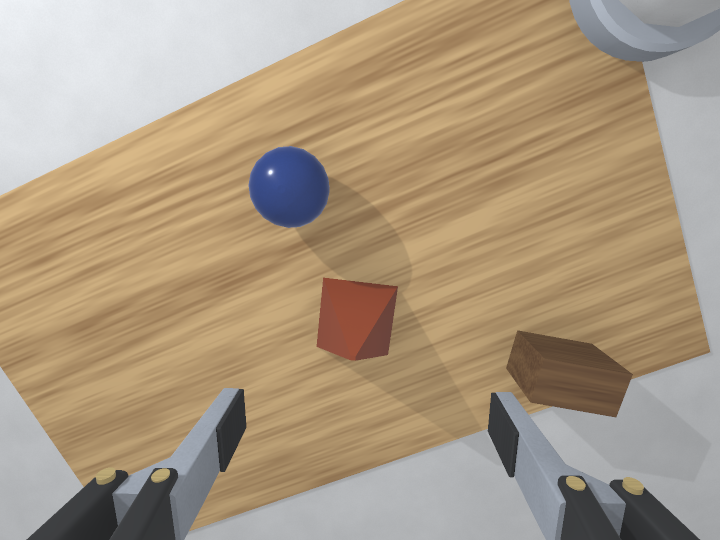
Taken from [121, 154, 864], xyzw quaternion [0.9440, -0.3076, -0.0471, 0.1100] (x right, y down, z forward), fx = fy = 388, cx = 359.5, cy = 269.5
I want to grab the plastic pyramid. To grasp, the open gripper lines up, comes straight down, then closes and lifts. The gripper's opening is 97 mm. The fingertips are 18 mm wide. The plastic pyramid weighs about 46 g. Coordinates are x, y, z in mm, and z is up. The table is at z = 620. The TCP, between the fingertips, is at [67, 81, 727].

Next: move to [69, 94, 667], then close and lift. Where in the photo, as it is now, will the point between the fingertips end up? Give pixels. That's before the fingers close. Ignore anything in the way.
[355, 326]

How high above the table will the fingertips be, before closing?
47 mm

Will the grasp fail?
No
